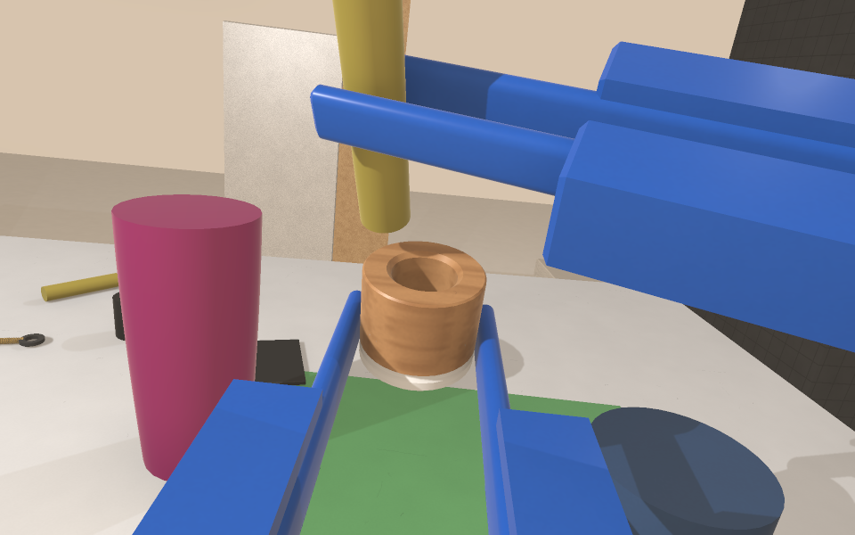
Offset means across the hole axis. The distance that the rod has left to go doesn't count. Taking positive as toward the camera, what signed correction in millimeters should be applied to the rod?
+9 mm
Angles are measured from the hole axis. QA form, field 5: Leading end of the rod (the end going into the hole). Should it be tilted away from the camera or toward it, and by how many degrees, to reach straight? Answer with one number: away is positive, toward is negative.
-16°
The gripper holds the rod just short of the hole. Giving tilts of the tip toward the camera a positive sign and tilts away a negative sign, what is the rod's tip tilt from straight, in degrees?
-16°
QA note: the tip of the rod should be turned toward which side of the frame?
Left
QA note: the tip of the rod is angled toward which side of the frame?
Right
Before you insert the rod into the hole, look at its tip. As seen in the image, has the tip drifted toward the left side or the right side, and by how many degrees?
The right side, 6 degrees
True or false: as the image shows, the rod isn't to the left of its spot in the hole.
False
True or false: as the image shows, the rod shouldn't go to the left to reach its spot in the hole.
True
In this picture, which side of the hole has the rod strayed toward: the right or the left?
It has strayed toward the left.
